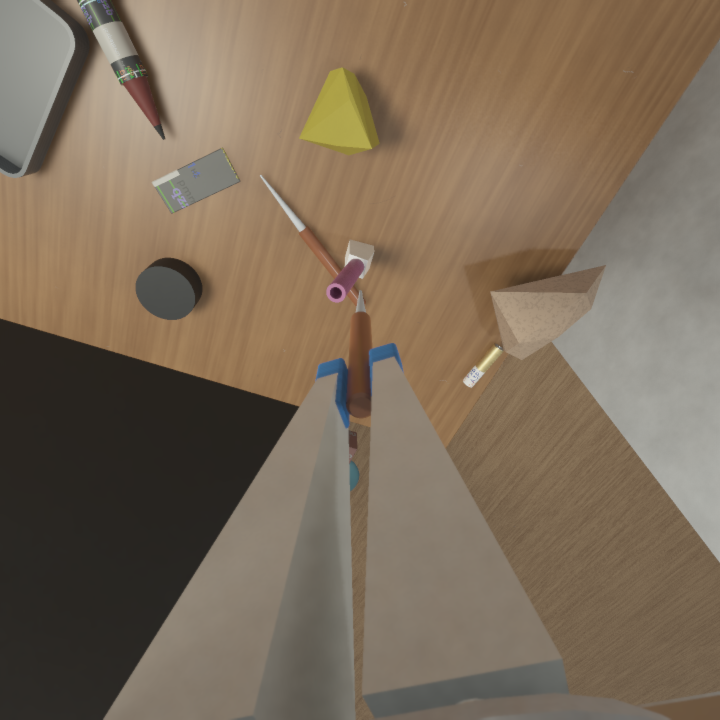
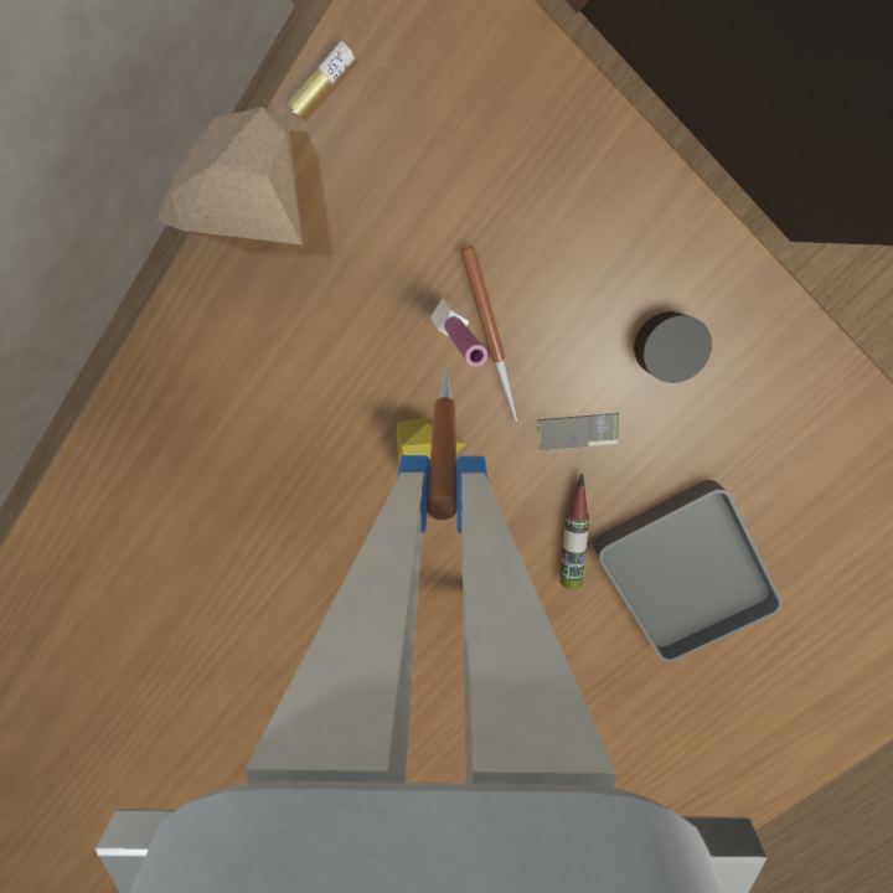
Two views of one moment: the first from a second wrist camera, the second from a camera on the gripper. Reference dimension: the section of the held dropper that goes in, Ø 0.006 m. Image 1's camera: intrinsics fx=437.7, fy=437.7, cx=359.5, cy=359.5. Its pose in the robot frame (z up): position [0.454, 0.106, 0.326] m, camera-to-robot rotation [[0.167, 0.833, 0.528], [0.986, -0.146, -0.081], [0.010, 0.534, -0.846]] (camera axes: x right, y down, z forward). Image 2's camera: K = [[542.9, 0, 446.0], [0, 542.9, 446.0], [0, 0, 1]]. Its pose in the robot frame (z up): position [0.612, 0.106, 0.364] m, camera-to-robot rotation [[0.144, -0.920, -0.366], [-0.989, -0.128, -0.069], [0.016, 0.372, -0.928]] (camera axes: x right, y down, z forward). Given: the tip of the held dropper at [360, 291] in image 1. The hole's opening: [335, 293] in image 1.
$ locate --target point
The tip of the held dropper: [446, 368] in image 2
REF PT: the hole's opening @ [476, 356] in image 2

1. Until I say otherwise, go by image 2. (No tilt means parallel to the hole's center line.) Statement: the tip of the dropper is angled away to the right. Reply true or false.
true

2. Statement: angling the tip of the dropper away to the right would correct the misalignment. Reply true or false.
false

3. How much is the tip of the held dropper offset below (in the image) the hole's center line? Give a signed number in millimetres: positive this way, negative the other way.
0.8
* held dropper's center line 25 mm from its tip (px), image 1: [360, 305]
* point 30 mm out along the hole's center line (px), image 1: [321, 312]
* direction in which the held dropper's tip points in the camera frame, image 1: [0.00, -0.43, 0.90]
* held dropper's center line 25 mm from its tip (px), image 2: [445, 387]
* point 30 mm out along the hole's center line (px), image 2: [492, 377]
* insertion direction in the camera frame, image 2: [-0.21, -0.48, 0.85]
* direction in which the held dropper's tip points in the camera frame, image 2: [0.01, -0.47, 0.88]
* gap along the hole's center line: 11.7 mm
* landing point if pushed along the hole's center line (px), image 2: [441, 360]
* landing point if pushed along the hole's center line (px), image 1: [364, 284]
